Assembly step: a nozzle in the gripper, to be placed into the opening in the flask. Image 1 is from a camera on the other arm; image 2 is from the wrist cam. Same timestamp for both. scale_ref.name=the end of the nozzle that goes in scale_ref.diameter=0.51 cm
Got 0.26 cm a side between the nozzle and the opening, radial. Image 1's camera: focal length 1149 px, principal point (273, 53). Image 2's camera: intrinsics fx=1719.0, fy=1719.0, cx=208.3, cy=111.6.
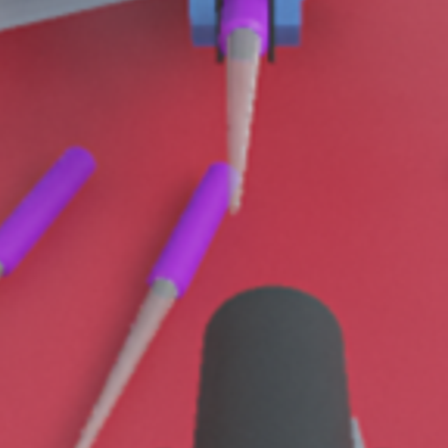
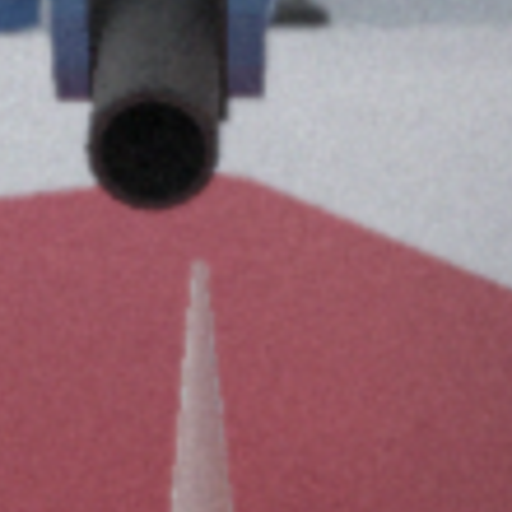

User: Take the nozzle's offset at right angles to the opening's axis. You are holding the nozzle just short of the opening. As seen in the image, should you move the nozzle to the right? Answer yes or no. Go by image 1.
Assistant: Yes
